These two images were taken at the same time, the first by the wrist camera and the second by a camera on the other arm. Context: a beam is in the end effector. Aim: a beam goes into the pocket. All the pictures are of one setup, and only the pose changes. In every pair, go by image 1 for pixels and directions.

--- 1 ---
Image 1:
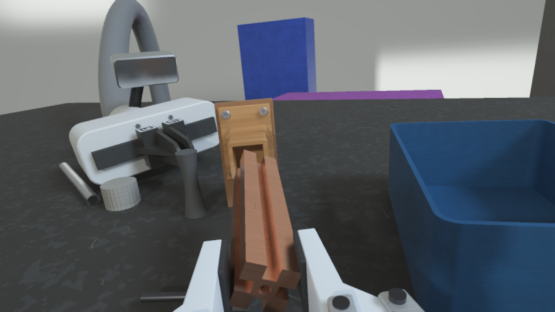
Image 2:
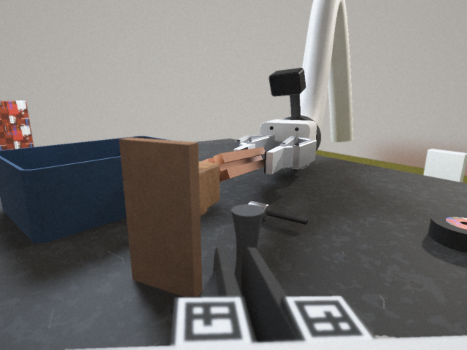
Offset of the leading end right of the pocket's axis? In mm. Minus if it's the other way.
3.2

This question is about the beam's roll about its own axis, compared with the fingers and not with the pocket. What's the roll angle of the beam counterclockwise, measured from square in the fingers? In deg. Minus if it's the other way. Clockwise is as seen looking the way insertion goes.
-24

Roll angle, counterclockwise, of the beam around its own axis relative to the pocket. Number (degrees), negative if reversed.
-24
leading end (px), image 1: (254, 168)
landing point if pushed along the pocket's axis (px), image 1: (253, 156)
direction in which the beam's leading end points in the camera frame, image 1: [-0.12, -0.40, 0.91]

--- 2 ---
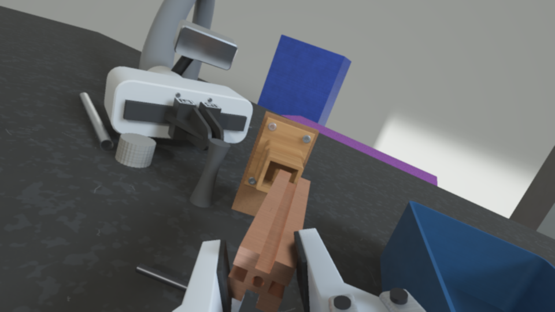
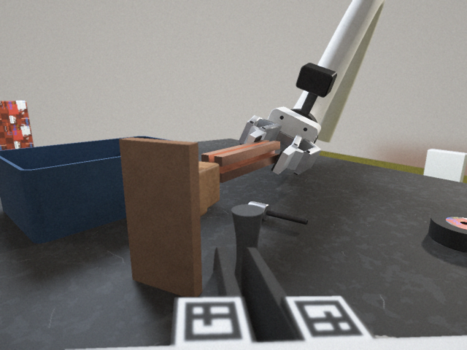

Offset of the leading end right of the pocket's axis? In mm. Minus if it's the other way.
6.1

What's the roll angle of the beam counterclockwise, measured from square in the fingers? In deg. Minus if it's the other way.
-25

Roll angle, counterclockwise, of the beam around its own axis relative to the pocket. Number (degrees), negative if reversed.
0
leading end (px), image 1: (289, 189)
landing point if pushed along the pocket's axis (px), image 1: (288, 176)
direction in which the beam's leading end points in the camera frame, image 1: [0.13, -0.23, 0.96]

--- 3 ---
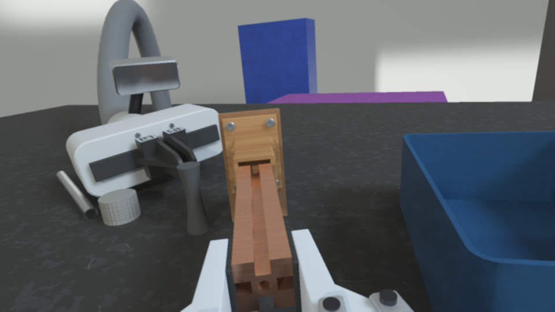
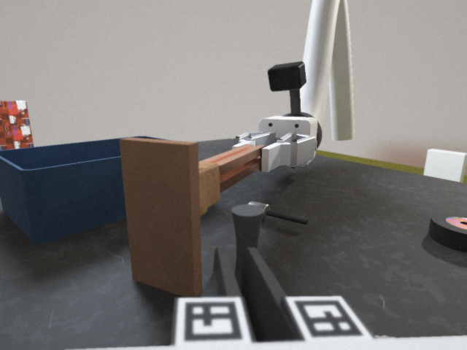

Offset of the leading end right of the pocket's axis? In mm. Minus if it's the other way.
0.0

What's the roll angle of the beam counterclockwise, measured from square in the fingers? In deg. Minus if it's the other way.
0

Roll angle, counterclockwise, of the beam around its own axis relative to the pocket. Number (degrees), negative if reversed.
0
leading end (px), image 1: (256, 180)
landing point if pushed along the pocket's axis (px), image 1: (255, 175)
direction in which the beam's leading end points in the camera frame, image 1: [-0.11, -0.31, 0.95]

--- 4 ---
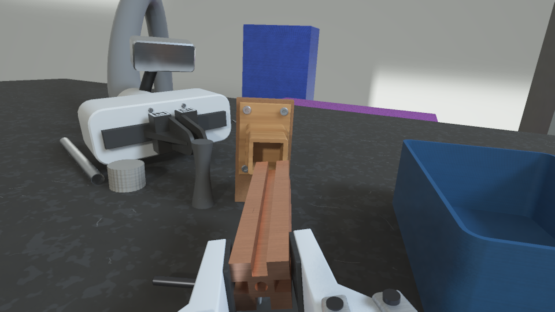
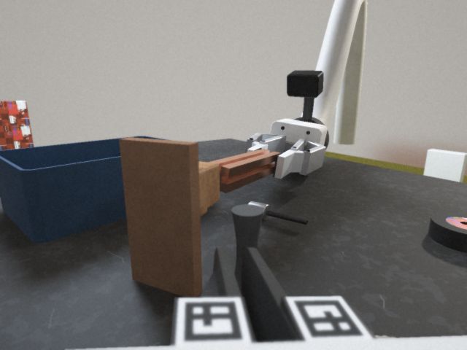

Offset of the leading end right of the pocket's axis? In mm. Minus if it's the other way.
1.0

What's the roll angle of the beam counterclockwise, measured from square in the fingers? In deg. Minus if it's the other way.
0

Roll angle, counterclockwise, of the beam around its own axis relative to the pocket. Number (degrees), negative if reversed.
7
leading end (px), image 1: (273, 176)
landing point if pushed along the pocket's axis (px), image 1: (270, 163)
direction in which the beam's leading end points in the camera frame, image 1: [0.02, -0.33, 0.94]
